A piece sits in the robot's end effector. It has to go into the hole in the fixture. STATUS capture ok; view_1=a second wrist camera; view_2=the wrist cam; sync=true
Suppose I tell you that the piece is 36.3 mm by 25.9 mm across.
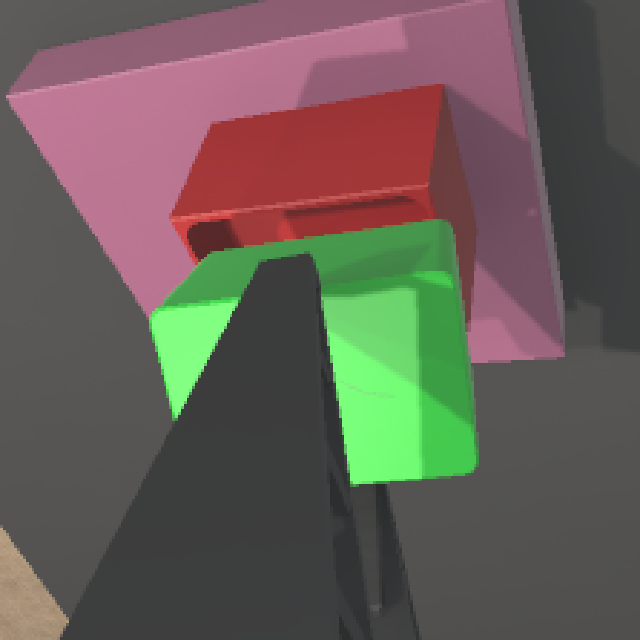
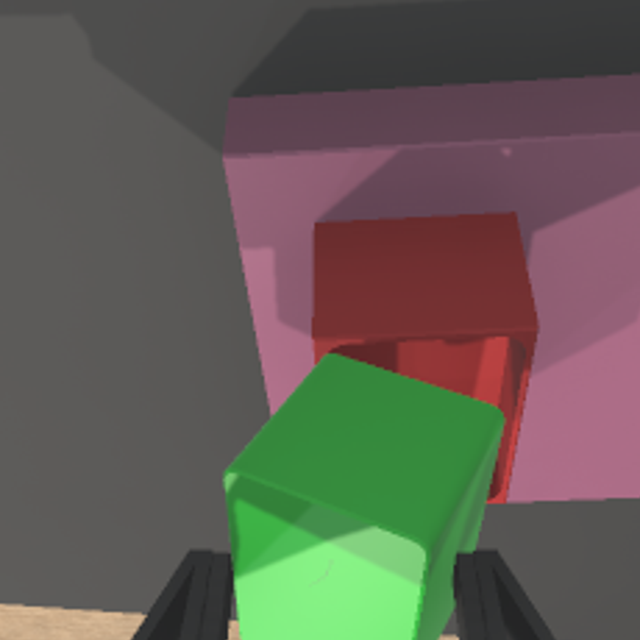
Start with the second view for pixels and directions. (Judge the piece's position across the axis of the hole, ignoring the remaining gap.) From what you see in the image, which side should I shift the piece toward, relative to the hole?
The right

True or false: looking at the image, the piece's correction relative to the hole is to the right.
True

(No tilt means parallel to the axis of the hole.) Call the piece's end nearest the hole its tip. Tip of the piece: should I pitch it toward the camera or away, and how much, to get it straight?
Toward, 12°

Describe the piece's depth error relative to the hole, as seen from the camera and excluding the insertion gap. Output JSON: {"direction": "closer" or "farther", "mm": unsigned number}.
{"direction": "closer", "mm": 6.5}

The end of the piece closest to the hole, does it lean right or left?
It leans right.

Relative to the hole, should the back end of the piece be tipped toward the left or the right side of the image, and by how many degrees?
Toward the right side, 25 degrees

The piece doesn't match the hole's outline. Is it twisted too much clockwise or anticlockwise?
clockwise

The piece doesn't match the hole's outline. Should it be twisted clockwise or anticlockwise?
anticlockwise
